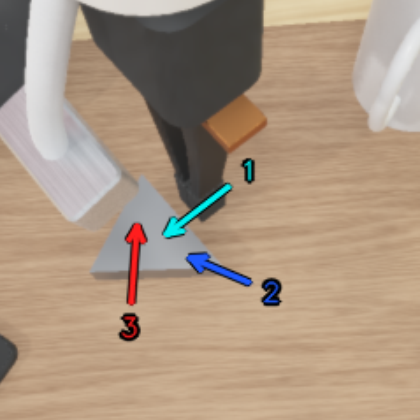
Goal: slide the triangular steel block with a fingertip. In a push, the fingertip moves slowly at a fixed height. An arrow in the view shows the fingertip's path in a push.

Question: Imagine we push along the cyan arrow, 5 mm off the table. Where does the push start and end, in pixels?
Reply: From [228, 186] to [167, 234]

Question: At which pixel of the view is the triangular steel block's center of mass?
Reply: [153, 241]

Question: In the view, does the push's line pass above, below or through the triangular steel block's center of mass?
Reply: Through it

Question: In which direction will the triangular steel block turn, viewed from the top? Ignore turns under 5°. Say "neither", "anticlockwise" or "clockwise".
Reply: neither
